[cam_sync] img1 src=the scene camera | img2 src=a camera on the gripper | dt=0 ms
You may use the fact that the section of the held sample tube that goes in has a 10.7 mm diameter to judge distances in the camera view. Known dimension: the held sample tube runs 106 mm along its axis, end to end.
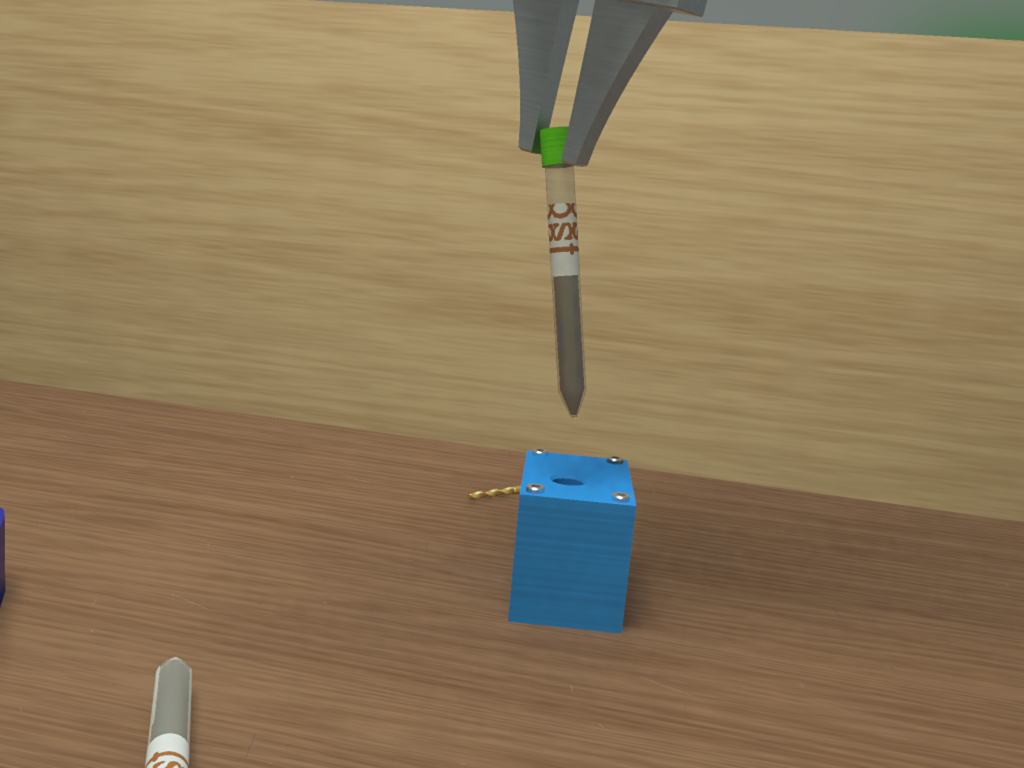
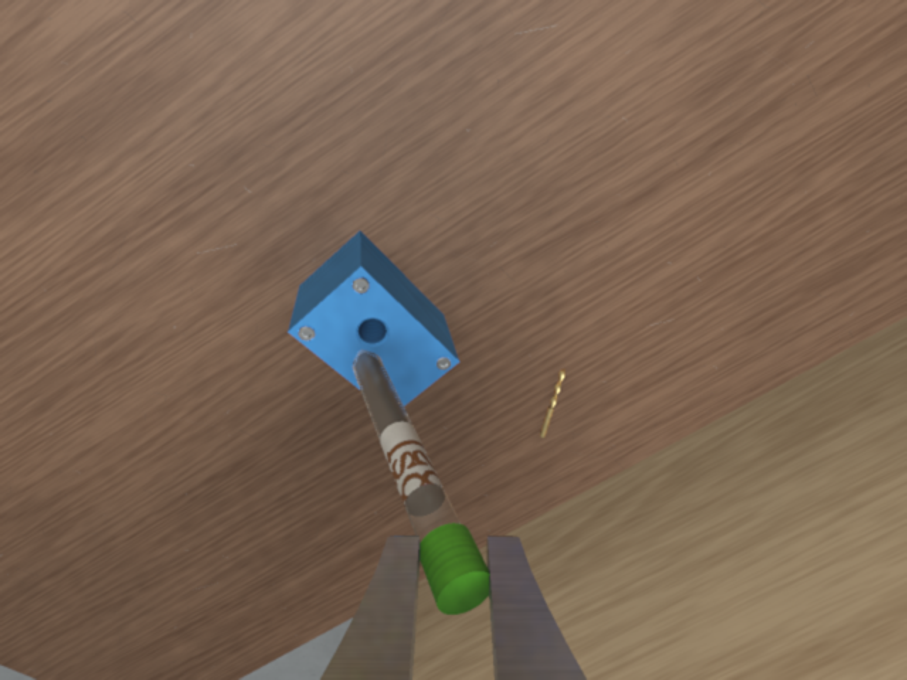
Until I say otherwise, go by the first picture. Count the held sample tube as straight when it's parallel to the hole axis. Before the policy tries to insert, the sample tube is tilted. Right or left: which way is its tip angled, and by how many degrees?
Right, 9 degrees
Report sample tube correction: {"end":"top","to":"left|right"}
{"end":"top","to":"right"}
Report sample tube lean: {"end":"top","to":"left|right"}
{"end":"top","to":"left"}
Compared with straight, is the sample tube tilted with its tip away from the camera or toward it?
It's tilted with its tip toward the camera.
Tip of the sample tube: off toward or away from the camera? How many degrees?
Toward, 7°
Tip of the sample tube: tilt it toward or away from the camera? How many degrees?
Away, 7°
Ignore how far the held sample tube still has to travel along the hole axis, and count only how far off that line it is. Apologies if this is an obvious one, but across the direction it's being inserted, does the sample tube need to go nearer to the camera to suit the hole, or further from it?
further
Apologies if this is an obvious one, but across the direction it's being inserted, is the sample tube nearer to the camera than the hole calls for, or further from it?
nearer
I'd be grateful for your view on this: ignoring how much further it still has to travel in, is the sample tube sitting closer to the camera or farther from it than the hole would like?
closer
